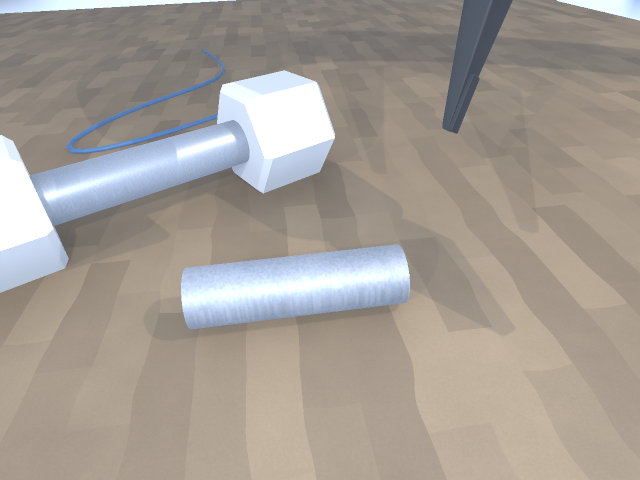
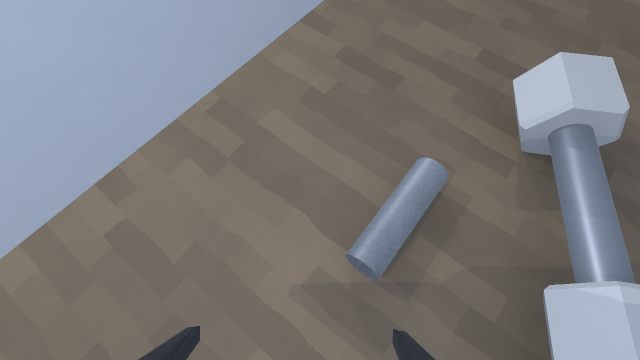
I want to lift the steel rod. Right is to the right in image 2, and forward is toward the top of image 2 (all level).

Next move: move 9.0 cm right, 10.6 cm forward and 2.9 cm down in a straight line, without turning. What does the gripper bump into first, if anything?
Nothing
